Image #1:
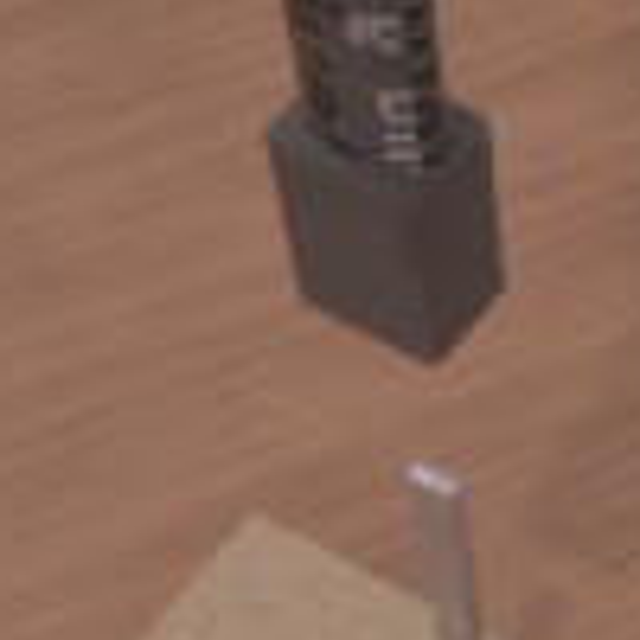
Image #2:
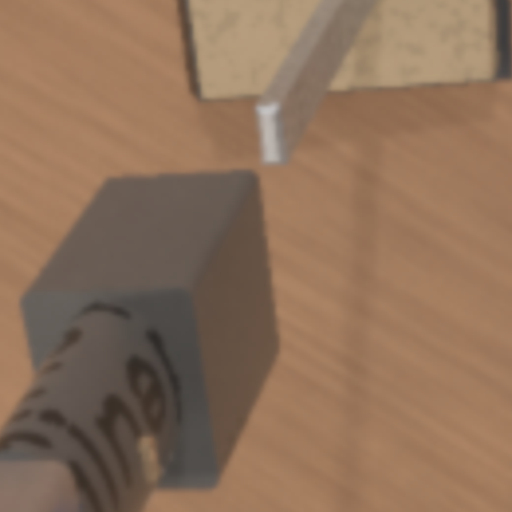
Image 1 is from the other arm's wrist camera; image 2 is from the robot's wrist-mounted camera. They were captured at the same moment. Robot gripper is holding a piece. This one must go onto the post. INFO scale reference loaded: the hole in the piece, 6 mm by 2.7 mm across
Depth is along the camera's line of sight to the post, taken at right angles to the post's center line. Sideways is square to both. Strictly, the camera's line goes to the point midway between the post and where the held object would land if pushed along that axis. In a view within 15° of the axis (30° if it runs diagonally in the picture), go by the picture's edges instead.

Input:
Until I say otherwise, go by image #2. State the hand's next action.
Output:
It's lined up and straight, so slide it straight on.

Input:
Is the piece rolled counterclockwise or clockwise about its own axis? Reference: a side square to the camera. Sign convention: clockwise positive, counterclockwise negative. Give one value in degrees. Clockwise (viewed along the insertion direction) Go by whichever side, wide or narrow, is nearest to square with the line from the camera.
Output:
-35

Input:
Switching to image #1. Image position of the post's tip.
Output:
(433, 474)

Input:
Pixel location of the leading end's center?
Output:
(403, 293)

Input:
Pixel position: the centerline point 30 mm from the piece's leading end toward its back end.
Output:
(362, 36)

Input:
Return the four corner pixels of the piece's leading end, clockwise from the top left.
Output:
(372, 218), (509, 286), (436, 372), (295, 301)

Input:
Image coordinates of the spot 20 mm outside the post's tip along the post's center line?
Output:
(413, 345)

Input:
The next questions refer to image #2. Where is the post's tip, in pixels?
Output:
(270, 138)

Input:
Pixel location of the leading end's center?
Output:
(193, 267)

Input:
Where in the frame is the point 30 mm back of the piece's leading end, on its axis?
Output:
(81, 461)

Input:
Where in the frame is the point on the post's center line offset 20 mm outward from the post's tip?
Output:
(215, 232)

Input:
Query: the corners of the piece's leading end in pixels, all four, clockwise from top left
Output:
(101, 175), (259, 167), (282, 357), (132, 359)

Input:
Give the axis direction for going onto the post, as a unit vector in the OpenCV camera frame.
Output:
[0.32, -0.59, 0.75]

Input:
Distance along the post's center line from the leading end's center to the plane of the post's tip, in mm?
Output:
27.0 mm

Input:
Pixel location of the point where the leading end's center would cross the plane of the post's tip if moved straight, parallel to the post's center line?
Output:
(269, 136)

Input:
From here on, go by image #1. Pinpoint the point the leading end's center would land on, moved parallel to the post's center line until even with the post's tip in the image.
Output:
(431, 474)

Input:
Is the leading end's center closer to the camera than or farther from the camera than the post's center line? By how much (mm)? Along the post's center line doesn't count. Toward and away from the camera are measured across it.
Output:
farther, 0.1 mm

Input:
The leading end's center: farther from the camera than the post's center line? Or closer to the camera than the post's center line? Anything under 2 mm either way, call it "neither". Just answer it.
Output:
neither
